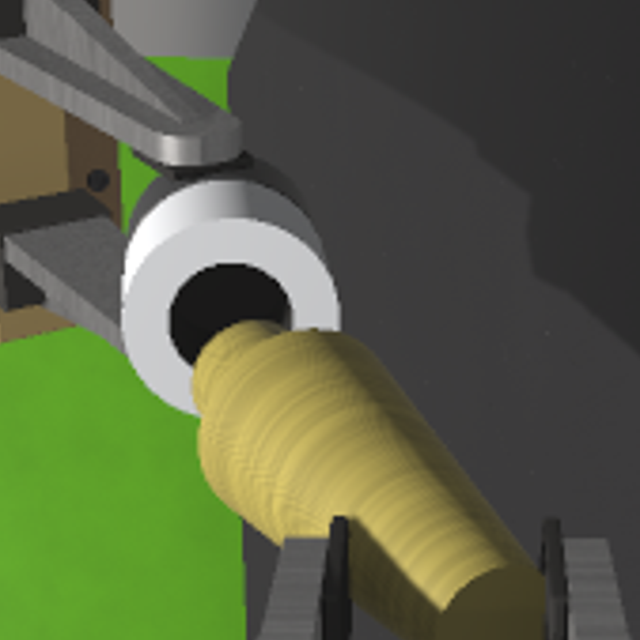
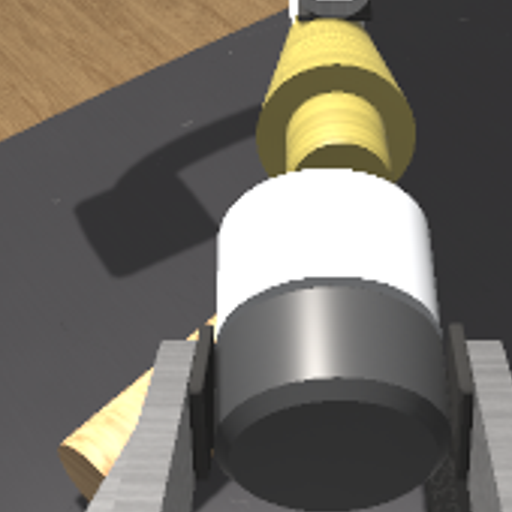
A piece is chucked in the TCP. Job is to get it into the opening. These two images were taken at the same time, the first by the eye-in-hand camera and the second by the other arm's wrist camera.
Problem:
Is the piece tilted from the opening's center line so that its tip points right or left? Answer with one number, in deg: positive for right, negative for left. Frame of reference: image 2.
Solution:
1

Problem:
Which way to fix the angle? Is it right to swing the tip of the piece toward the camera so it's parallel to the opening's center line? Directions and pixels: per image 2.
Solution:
no

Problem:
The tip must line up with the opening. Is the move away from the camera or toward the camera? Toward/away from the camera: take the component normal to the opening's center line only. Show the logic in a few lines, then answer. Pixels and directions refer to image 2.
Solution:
Image 2: tip at (340, 188), opening at (324, 244)
Image 1: tip at (247, 375), opening at (230, 321)
Let g be the gap along the axis, d the offset away from image 2's camera, and s the offset to the right in image 2
s ≈ 2.9 mm
In image 2 it looks 8.2 mm out along the axis: 0.74 g - 0.67 d + 0.01 s = 8.2
In image 1 it looks 1.3 mm across the axis (right is positive): 0.99 d - 0.11 s = 1.3
Solving: g = 12.5 mm, d = 1.6 mm
=> toward

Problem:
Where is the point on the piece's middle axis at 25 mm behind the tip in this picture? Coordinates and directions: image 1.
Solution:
(322, 451)

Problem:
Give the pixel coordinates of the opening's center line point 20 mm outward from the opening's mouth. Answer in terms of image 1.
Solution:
(237, 378)

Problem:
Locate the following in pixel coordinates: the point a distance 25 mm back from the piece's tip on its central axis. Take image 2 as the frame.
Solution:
(334, 119)

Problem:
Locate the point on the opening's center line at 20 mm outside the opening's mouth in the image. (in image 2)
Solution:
(319, 147)

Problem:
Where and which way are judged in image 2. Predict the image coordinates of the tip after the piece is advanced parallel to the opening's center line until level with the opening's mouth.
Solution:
(344, 250)

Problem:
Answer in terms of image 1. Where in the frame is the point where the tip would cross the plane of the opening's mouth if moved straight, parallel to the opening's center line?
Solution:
(242, 340)

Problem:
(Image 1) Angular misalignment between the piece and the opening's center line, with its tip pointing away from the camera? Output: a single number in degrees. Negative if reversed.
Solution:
-1

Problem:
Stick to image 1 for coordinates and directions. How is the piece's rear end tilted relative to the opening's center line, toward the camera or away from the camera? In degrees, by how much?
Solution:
1° away
